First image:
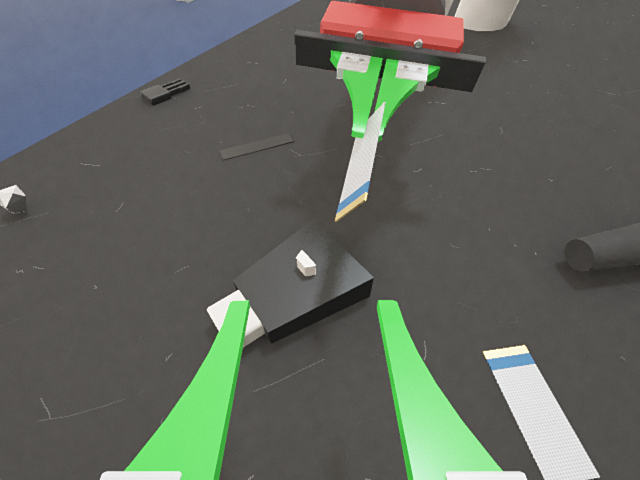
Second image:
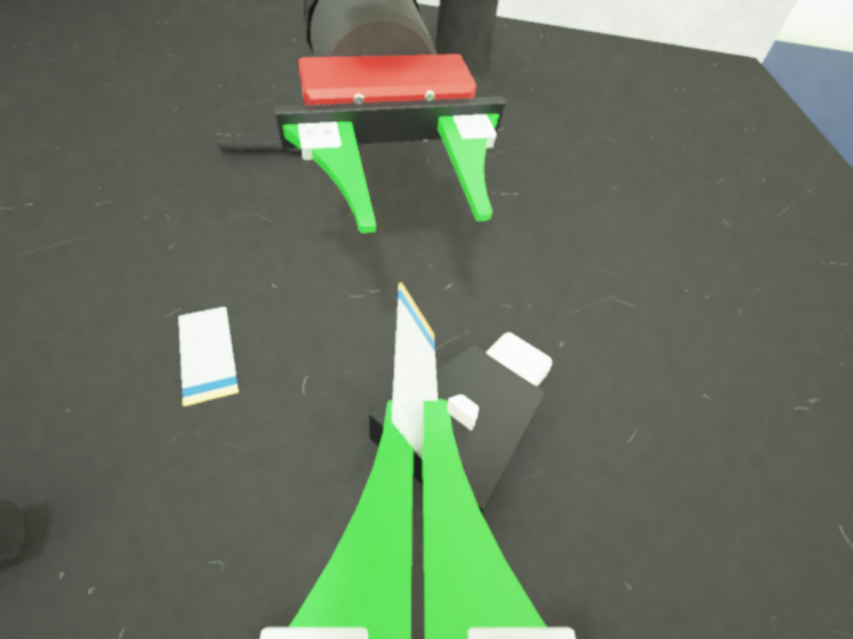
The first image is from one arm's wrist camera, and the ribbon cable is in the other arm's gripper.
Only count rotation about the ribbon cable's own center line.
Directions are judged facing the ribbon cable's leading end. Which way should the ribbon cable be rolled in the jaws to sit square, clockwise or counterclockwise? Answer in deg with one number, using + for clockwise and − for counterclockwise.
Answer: -27.6
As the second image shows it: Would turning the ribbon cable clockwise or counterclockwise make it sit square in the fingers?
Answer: clockwise
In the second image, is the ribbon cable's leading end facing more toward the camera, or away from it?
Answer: away
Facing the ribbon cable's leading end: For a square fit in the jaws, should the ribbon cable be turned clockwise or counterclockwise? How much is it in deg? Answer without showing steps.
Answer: 27.6 degrees counterclockwise
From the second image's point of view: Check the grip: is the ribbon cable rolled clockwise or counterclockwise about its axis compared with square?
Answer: counterclockwise
